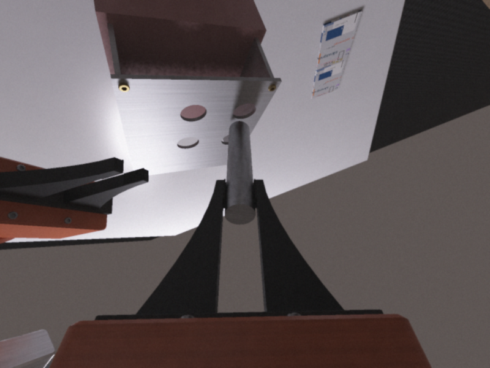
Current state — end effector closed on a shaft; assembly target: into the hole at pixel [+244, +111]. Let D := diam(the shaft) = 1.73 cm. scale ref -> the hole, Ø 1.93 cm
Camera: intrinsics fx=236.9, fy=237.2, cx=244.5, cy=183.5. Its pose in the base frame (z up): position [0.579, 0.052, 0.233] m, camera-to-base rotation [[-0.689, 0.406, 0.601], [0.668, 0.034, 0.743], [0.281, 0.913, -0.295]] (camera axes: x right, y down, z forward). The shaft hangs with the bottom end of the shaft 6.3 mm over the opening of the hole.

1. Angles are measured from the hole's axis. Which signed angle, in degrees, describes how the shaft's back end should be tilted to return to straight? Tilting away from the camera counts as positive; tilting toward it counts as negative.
+32°

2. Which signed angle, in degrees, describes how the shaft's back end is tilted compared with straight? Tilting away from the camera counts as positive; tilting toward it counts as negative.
-32°

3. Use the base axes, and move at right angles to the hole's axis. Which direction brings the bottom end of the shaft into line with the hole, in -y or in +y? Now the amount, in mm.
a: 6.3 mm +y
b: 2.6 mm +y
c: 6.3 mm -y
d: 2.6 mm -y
c

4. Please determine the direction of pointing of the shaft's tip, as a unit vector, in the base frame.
[0.19, 0.51, -0.84]

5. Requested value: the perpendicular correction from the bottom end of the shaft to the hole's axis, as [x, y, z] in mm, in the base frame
[-15.2, -6.3, 0.0]

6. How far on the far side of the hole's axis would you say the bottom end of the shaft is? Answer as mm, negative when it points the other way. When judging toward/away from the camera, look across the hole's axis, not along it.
13.8

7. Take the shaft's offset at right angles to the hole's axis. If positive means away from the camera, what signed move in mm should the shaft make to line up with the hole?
-13.8 mm

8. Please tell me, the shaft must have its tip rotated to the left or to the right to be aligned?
To the left.

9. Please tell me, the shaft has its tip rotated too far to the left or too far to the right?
Too far to the right.

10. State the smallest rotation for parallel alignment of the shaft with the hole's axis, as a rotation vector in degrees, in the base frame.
[-31, 11, 0]
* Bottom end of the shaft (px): [239, 130]
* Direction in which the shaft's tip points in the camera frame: [-0.02, -0.67, 0.74]
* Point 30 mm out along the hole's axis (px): [255, 144]
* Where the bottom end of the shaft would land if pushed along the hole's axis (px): [237, 124]
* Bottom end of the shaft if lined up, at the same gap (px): [246, 118]
